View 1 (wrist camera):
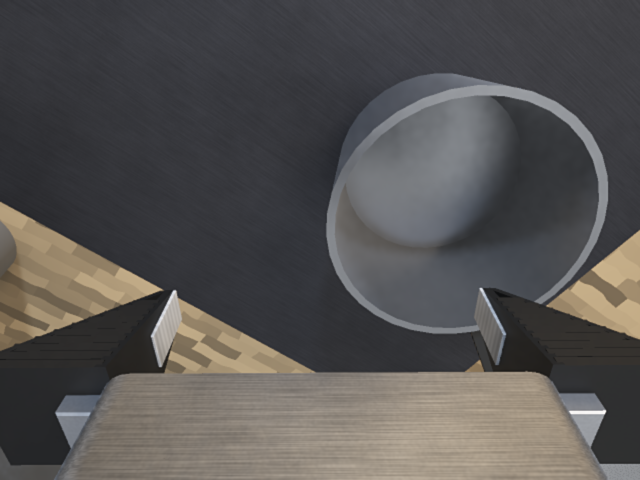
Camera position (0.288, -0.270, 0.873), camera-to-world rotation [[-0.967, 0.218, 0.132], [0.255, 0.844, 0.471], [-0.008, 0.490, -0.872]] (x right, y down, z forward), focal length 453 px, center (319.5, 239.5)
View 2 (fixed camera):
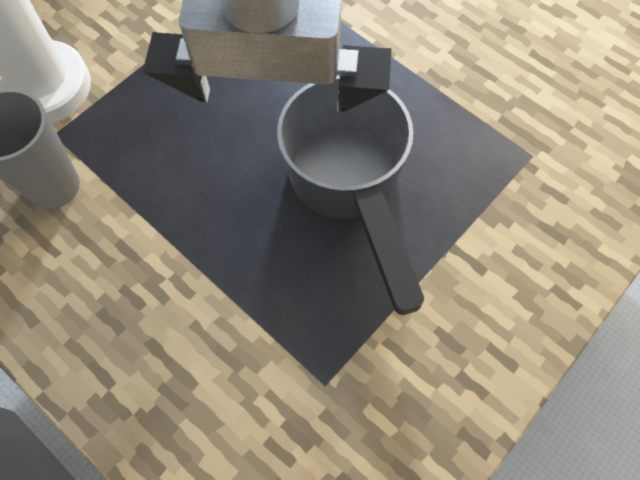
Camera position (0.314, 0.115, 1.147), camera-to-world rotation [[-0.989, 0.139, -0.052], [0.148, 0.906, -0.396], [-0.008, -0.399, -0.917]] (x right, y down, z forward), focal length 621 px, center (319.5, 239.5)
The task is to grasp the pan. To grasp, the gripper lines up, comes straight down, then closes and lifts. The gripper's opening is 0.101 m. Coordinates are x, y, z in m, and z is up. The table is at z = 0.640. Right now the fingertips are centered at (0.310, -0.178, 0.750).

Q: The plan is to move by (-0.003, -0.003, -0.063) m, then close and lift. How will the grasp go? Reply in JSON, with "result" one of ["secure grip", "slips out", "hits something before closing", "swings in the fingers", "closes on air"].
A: {"result": "secure grip"}

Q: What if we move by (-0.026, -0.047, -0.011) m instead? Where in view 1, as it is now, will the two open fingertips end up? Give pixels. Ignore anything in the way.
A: (205, 146) and (537, 142)

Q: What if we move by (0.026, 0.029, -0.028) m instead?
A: (169, 329) and (402, 328)

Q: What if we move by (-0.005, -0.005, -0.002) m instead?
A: (189, 287) and (488, 284)

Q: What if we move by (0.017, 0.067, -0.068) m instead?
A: (233, 329) and (418, 328)
